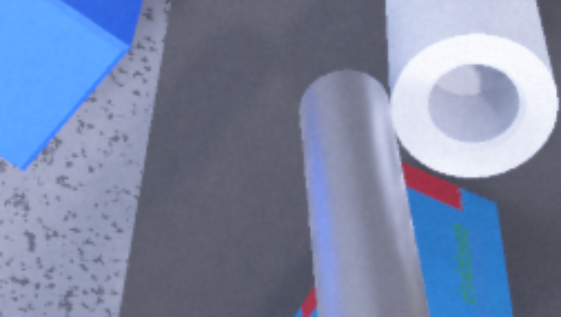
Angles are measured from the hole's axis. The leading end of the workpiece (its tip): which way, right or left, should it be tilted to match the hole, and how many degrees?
Right, 5°
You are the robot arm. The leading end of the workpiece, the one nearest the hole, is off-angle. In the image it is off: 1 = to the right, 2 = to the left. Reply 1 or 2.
2
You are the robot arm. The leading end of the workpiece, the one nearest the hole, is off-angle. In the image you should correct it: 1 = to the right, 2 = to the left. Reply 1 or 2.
1
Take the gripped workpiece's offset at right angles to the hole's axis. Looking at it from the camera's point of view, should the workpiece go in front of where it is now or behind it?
behind
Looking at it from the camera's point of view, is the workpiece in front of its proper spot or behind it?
front
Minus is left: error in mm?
-15.1 mm
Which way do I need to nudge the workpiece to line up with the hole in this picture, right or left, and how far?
Right, 15.1 mm
